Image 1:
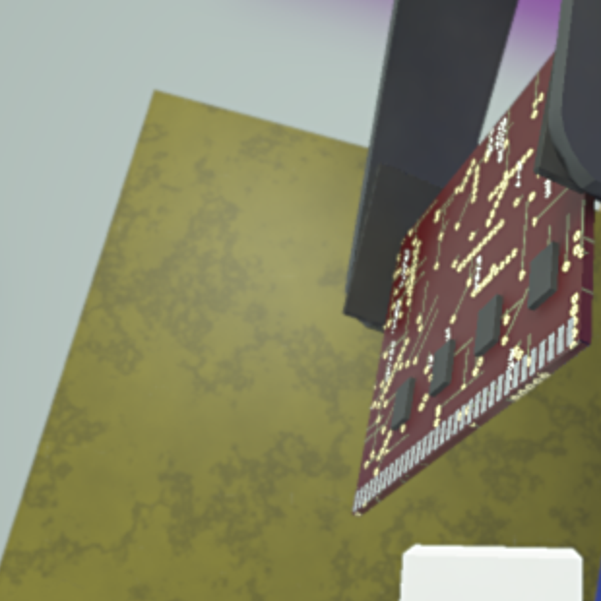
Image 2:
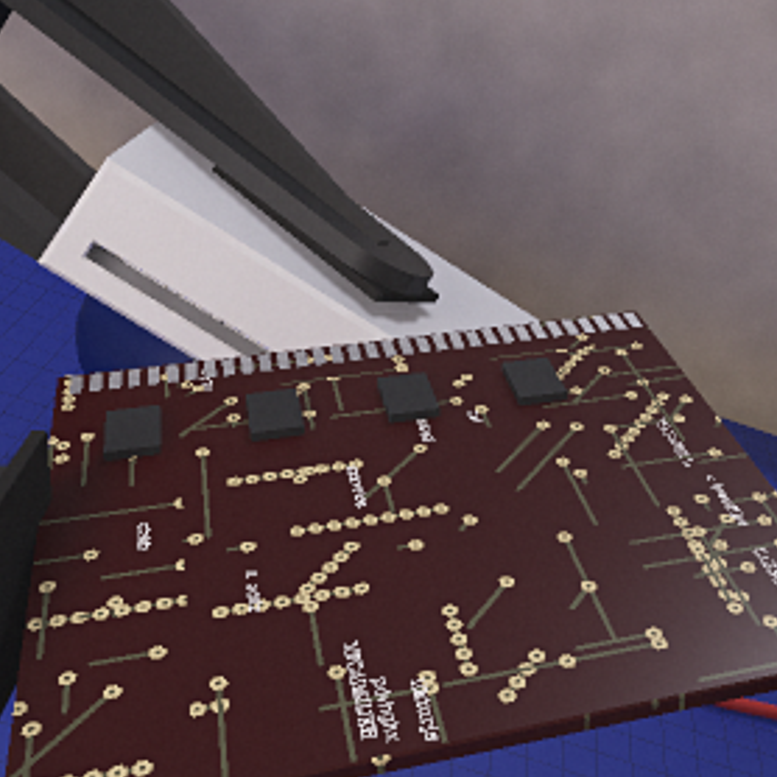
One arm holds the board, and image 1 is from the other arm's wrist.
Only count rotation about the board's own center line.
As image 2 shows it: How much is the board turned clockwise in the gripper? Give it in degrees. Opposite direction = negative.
0.3
